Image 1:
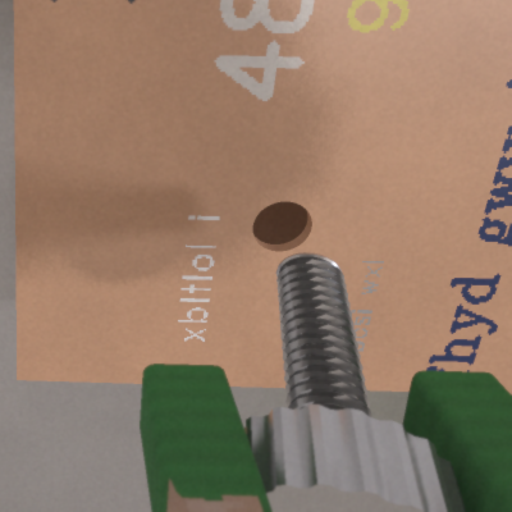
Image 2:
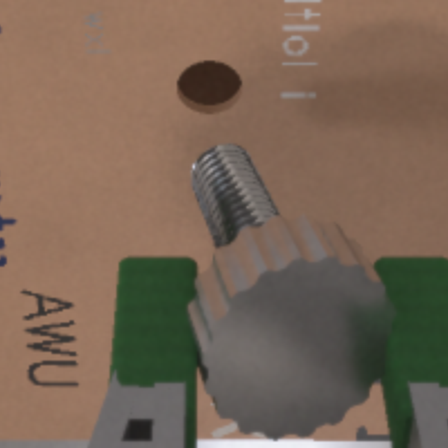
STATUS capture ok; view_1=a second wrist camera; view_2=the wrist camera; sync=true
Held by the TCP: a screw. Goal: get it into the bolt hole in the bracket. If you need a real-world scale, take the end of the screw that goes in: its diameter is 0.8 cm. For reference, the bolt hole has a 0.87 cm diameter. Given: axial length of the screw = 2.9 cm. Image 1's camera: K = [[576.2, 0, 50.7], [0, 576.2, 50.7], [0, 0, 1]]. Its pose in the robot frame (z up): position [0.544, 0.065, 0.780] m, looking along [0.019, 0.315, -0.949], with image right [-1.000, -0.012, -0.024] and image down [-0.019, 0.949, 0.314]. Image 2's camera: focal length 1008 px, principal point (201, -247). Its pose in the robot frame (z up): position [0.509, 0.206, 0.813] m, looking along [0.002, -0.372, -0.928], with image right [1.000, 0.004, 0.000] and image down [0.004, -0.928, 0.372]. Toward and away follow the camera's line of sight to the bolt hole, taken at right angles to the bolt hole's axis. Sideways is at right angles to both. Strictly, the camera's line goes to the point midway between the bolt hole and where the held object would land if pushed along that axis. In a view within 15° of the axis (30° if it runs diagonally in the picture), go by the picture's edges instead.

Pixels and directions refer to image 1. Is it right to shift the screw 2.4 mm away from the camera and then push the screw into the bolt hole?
No. Tilt the screw's back end 18° right and 2° toward the camera, pivoting on its tip. Then make that move, and guide it straight in.
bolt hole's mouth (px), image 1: (282, 226)
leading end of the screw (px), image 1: (309, 273)
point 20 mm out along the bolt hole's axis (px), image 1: (343, 331)
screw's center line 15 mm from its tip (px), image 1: (325, 387)
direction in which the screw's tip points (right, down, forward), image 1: [0.26, -0.48, 0.84]
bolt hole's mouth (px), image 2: (209, 87)
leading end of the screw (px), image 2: (221, 171)
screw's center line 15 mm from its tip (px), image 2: (257, 251)
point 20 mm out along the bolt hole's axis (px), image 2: (210, 207)
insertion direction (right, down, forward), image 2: [0.00, -0.37, 0.93]
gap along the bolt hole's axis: 12.5 mm
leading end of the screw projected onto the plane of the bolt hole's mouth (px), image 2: (219, 99)
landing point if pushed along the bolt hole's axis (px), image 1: (275, 215)
